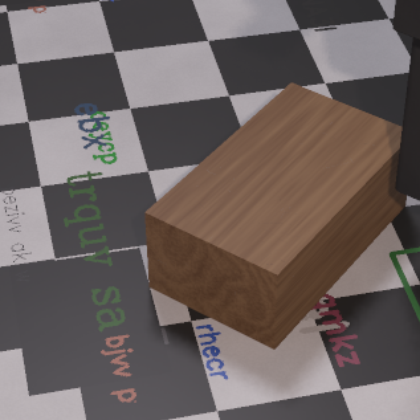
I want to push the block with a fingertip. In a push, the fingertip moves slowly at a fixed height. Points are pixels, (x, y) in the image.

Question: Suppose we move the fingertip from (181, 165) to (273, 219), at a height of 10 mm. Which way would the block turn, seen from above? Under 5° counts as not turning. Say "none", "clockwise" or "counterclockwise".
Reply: none

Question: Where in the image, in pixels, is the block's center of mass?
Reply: (283, 208)

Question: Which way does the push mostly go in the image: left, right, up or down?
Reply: right
